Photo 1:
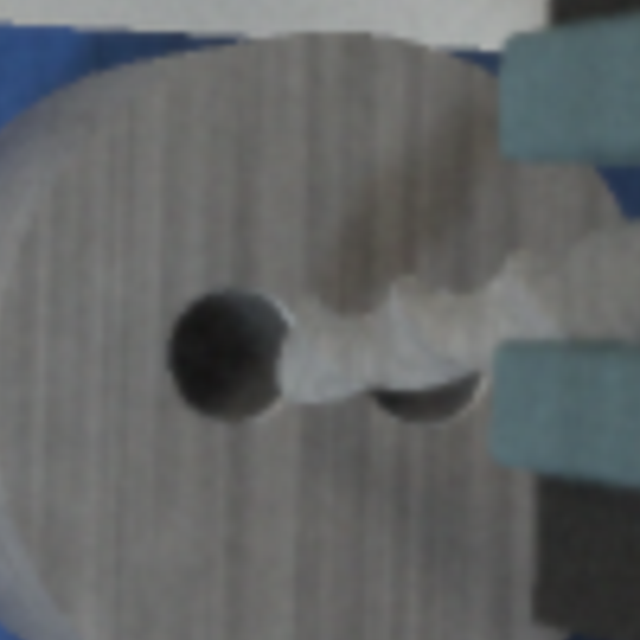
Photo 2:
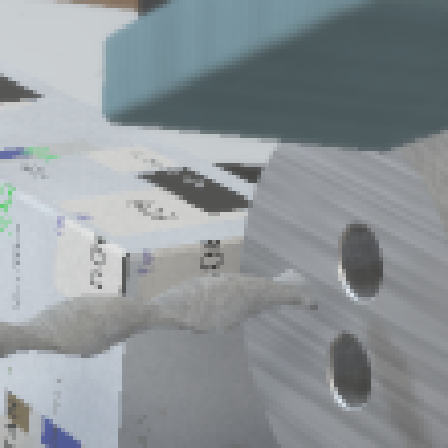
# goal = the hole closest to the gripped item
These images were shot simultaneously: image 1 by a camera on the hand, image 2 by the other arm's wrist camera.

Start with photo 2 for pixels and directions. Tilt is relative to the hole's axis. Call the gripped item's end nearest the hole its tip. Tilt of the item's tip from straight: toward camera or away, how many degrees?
Away, 5°
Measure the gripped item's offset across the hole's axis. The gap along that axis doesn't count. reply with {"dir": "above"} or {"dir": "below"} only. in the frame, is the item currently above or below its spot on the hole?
{"dir": "below"}
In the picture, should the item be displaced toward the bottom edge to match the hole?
No
